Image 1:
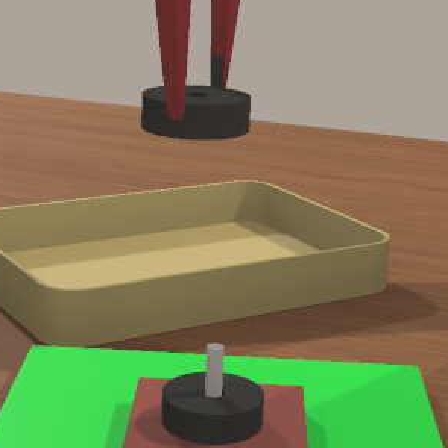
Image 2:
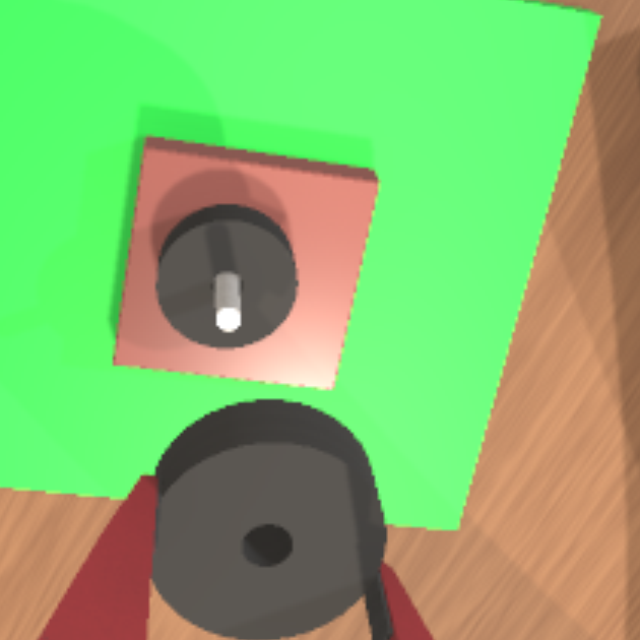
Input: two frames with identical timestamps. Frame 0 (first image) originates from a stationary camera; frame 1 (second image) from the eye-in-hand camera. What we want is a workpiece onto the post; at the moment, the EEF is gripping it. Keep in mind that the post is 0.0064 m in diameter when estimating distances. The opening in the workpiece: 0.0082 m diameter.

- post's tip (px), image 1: [215, 346]
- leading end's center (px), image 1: [195, 128]
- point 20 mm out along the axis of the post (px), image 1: [217, 295]
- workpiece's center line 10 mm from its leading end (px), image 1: [196, 100]
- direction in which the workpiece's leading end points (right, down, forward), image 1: [-0.04, 0.96, 0.28]
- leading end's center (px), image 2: [263, 495]
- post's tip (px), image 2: [228, 319]
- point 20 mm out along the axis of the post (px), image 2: [229, 360]
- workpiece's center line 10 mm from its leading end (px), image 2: [266, 536]
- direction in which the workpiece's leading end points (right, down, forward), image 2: [-0.09, -0.32, 0.94]
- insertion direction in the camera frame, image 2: [-0.09, -0.32, 0.94]
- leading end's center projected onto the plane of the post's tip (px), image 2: [247, 282]
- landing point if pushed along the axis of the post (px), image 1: [186, 341]
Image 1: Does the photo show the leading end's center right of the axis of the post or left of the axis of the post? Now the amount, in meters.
left, 0.0106 m
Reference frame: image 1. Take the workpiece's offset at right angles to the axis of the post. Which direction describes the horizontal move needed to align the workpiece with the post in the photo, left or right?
Right
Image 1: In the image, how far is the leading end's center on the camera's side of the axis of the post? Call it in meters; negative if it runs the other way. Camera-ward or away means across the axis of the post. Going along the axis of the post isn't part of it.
-0.0033
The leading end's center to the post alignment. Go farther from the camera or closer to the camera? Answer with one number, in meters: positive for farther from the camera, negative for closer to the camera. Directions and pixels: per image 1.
-0.0033
